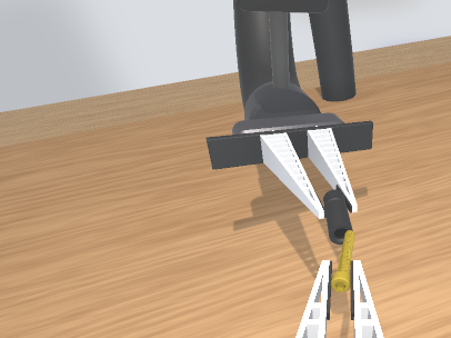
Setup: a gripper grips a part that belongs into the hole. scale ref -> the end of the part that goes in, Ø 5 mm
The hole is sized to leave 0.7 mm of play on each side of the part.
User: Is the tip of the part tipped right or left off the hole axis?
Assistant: Right
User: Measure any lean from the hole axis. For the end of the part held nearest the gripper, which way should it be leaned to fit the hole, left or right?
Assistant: right
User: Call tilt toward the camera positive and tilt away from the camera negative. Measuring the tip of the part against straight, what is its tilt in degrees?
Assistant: -7°
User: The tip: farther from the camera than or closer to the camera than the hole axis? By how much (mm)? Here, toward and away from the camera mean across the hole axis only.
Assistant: Closer, 0.7 mm
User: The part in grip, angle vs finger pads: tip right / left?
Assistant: Right
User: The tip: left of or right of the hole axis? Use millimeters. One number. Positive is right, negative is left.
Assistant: +4.2
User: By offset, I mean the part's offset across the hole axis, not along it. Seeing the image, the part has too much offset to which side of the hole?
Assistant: The right
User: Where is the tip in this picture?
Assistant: (350, 234)
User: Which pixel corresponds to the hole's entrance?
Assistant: (341, 234)
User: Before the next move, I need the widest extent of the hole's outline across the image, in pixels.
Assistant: 13 px
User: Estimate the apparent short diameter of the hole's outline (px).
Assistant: 10 px
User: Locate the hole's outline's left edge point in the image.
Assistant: (334, 236)
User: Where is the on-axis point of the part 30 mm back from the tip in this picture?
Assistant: (342, 276)
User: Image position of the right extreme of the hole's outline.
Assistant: (347, 233)
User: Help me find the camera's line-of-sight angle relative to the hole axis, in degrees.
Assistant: 39°
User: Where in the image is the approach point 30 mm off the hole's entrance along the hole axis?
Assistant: (350, 280)
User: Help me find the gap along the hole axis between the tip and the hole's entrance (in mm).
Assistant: 2.0 mm
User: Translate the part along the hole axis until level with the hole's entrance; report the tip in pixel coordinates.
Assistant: (349, 231)
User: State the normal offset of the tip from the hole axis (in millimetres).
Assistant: 4.3 mm
